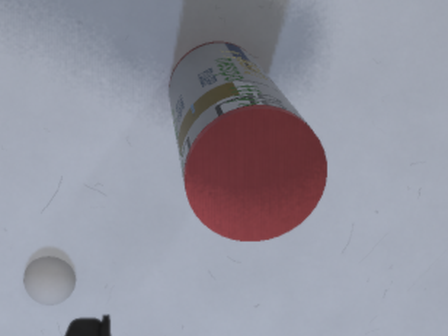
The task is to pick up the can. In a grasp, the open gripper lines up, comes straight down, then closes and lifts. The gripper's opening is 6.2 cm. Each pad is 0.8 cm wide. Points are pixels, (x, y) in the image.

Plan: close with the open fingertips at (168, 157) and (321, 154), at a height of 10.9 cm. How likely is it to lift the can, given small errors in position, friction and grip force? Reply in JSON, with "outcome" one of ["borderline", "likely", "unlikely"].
{"outcome": "likely"}
